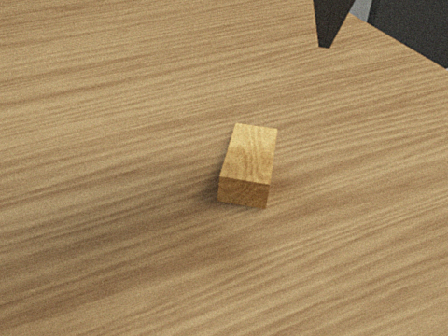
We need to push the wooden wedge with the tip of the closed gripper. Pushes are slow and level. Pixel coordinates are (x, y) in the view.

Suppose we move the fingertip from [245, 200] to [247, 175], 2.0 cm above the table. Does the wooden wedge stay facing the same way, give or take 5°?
Yes
